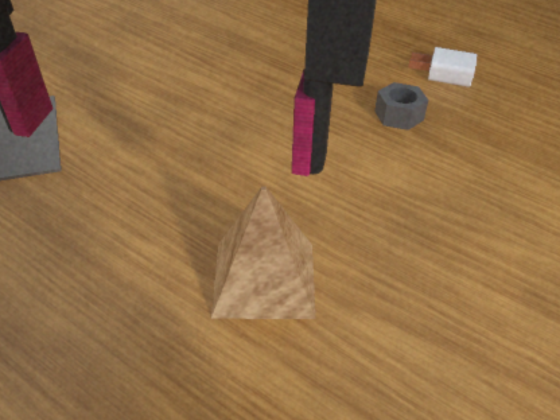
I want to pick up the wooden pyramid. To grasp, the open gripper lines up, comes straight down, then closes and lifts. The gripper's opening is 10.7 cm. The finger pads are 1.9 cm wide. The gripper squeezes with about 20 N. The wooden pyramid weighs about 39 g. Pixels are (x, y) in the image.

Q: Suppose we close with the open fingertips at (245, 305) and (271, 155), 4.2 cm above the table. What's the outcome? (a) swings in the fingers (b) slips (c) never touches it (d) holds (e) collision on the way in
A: d
